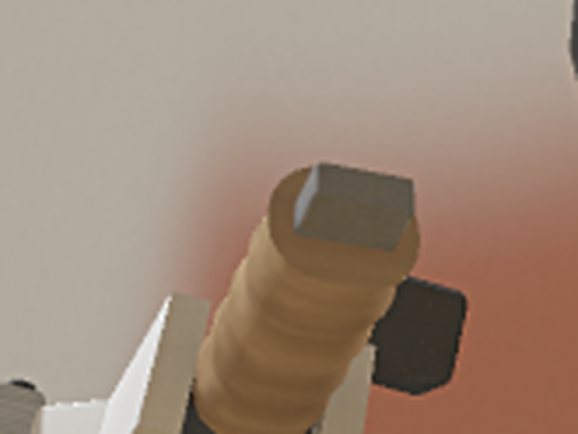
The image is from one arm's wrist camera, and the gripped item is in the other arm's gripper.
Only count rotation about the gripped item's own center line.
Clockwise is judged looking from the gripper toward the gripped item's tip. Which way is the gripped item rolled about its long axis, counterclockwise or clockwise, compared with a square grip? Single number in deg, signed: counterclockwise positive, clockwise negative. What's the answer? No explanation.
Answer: -7

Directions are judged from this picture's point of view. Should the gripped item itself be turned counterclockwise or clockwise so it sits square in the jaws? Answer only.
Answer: Clockwise
